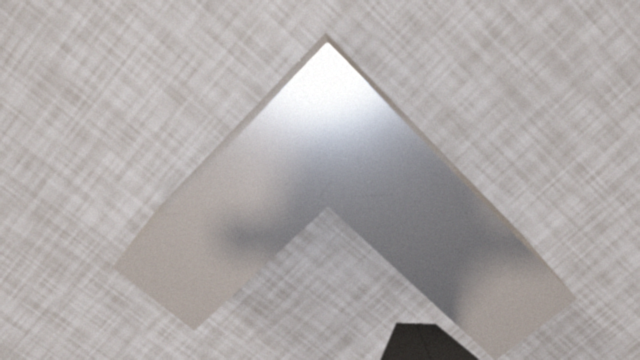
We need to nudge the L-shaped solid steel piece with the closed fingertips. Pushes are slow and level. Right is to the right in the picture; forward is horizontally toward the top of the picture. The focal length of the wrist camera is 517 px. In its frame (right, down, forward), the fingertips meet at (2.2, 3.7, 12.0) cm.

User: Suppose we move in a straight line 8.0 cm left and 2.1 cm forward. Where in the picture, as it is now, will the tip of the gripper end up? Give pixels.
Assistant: (55, 258)

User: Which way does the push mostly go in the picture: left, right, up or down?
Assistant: left

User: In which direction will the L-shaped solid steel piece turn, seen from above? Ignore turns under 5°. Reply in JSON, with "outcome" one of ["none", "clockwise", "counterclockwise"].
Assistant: {"outcome": "clockwise"}
